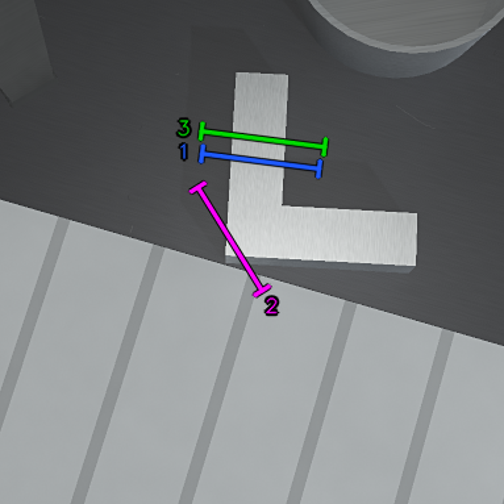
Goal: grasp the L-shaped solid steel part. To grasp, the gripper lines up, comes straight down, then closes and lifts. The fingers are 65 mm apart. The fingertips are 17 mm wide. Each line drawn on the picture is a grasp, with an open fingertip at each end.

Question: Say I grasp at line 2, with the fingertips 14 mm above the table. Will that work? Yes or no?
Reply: No
